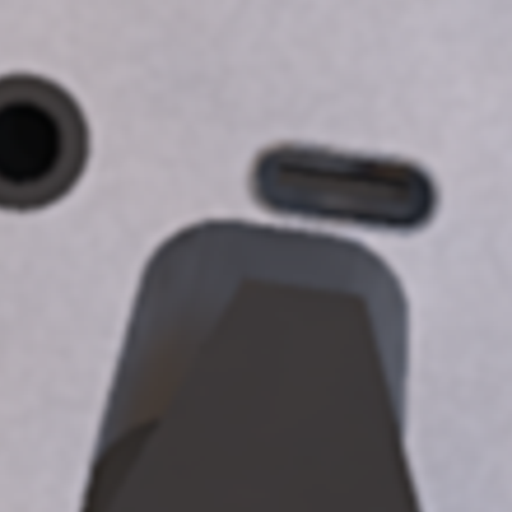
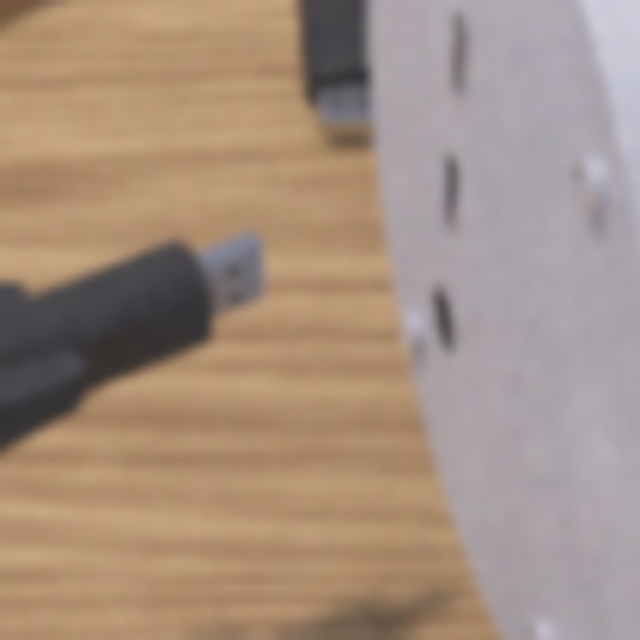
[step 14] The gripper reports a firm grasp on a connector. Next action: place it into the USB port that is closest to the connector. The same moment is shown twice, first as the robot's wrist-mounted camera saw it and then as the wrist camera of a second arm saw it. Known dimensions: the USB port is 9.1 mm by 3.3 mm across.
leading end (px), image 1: (281, 252)
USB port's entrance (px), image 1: (344, 187)
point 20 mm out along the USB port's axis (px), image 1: (350, 217)
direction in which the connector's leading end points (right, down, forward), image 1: [0.11, -0.20, 0.97]
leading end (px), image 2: (258, 264)
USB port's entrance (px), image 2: (451, 194)
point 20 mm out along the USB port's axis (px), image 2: (248, 230)
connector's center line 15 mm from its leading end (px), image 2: (118, 321)
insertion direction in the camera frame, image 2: [0.97, -0.18, 0.15]
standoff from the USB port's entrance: 19 mm
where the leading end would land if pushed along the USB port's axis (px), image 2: (456, 229)
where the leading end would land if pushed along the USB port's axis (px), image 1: (284, 219)
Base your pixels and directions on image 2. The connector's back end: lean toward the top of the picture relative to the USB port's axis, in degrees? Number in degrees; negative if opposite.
-11
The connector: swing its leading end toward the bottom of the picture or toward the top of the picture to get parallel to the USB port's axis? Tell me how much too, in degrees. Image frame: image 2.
11° down
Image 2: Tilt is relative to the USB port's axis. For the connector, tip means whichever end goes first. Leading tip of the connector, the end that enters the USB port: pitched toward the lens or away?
Away
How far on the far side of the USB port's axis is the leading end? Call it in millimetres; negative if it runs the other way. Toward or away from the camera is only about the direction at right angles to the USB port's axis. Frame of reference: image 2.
0
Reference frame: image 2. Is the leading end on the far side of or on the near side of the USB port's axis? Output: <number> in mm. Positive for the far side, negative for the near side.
0
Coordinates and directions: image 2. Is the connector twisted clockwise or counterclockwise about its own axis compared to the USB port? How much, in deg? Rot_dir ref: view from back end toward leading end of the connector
0°
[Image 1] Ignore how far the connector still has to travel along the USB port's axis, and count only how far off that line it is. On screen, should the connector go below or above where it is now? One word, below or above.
above
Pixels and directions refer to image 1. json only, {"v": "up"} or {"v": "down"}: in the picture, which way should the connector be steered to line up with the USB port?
{"v": "up"}
